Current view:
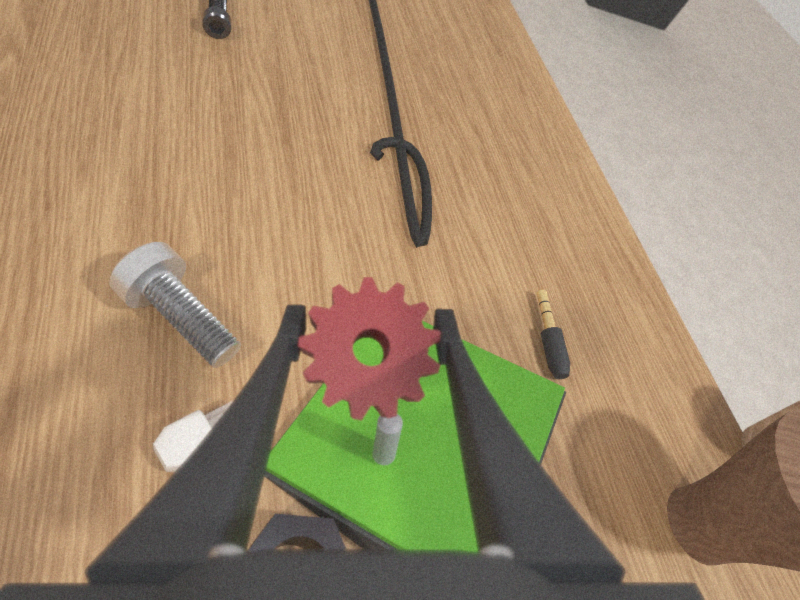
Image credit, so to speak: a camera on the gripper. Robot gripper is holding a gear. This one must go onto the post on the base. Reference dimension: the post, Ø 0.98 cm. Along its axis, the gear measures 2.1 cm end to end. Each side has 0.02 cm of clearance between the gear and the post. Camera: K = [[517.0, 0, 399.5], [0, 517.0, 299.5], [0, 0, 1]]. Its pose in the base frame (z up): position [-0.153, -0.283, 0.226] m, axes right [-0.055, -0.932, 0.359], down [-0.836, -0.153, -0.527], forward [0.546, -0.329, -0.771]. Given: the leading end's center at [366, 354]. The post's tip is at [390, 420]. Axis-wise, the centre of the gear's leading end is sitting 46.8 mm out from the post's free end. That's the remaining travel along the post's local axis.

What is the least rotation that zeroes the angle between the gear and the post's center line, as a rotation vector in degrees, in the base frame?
[0, 30, -8]
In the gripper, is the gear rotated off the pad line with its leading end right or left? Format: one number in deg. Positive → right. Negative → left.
-4
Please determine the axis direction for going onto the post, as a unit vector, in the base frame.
[-0.16, -0.24, -0.96]
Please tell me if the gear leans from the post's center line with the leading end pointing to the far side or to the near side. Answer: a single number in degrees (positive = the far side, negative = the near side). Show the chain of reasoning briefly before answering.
If it were straight, the gear would be seen about 37° from end-on
It's seen about 6° from end-on
Its back end leans 37 - 6 = 31° to the near side, so its leading end points to the far side
Answer: 31
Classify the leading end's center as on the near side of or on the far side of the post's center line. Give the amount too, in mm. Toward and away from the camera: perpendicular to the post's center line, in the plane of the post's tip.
5.3 mm to the near side
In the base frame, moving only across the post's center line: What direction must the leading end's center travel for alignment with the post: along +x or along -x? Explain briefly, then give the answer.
Move right ≈ 11.5 mm, along [-0.17, -0.95, 0.27]
Move to the far side ≈ 5.3 mm, along [0.97, -0.21, -0.11]
x: 11.5 × -0.17 + 5.3 × 0.97 = 3.2 mm
Answer: +x
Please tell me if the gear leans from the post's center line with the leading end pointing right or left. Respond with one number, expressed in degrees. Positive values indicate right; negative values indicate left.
-5
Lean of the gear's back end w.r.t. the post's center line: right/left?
right
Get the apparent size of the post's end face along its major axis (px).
15
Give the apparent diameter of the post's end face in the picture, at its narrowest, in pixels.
13
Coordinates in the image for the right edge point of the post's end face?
[398, 421]
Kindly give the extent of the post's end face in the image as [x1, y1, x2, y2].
[383, 413, 398, 426]
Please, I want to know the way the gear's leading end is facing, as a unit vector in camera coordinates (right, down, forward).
[-0.13, 0.19, 0.97]
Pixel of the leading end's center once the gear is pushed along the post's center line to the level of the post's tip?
[358, 428]
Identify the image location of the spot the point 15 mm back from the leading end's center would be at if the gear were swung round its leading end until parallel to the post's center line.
[369, 323]
